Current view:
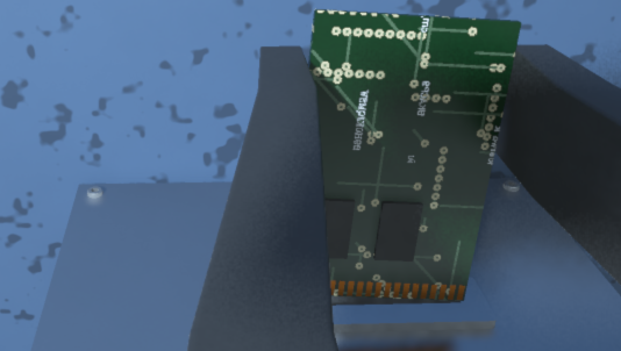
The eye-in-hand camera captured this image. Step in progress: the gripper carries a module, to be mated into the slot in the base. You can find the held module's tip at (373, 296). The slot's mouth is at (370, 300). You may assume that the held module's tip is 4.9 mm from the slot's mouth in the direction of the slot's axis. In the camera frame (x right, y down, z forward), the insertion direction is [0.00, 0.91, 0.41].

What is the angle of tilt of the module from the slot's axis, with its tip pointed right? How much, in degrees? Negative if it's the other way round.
-2
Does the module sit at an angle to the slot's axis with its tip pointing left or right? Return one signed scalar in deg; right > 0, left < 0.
-2
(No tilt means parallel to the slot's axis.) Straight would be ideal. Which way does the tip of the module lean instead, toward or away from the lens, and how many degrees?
Toward the lens, 6°
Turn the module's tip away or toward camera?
away
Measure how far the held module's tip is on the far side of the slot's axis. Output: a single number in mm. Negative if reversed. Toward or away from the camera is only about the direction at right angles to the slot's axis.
-4.4
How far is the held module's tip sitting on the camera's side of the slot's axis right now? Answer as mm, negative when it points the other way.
4.4
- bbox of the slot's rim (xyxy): [279, 294, 461, 306]
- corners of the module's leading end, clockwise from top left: (283, 290), (460, 297), (463, 301), (284, 295)
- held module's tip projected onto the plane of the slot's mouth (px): (371, 313)
